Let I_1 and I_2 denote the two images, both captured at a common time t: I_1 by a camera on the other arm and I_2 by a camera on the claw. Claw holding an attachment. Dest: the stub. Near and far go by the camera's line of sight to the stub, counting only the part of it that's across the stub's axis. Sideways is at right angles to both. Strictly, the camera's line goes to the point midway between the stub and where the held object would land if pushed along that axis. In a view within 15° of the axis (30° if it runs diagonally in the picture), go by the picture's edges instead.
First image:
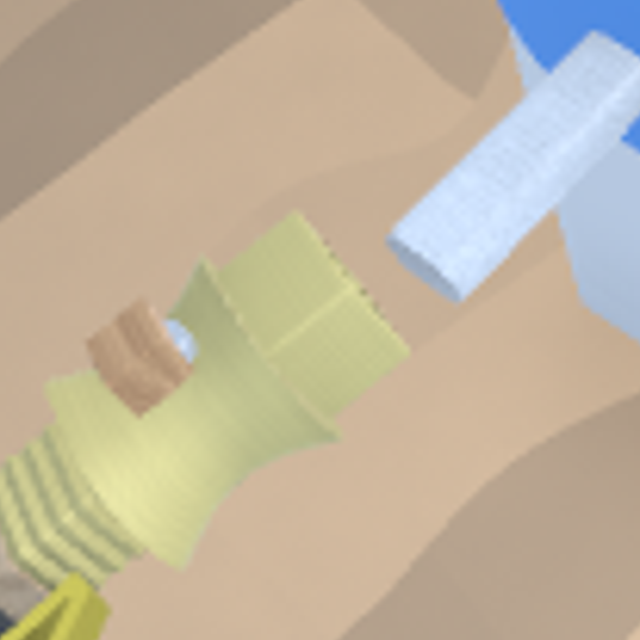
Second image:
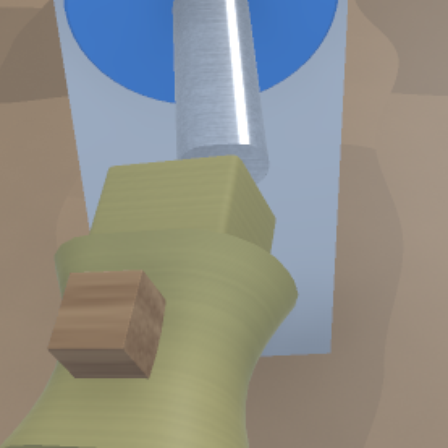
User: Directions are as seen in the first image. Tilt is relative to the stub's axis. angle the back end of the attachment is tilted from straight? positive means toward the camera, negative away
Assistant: -15°

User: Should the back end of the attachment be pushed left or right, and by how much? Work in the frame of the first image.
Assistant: Right, 6°

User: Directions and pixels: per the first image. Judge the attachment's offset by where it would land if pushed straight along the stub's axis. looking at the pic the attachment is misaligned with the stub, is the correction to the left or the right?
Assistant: to the right
